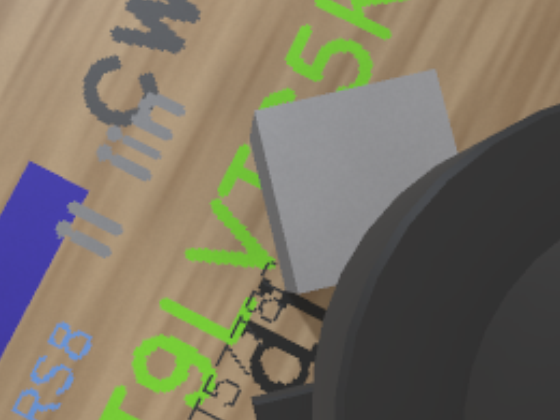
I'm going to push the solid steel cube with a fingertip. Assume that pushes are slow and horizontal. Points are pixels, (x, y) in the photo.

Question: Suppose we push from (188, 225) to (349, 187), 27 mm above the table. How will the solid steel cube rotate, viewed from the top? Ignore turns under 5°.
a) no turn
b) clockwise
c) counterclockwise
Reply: a
